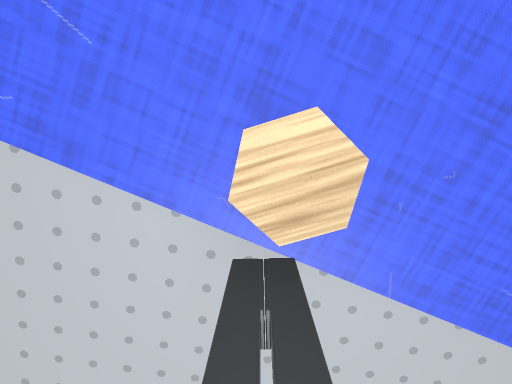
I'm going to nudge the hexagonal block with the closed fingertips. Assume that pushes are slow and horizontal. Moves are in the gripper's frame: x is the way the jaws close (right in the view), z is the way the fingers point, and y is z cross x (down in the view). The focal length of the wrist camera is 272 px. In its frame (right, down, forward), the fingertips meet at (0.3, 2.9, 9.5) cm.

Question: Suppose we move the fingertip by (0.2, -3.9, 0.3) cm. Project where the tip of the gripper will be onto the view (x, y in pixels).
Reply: (267, 162)

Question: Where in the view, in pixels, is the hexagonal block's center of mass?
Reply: (290, 171)

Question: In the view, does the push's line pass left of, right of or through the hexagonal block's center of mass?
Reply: Left of it

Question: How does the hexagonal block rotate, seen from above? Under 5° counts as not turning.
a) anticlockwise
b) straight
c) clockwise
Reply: c

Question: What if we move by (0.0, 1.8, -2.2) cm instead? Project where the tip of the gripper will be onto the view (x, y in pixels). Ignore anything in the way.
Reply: (266, 372)

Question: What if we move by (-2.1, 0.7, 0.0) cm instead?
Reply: (205, 292)

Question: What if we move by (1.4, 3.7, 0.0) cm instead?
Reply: (301, 355)

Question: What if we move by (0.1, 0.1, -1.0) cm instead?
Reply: (268, 297)
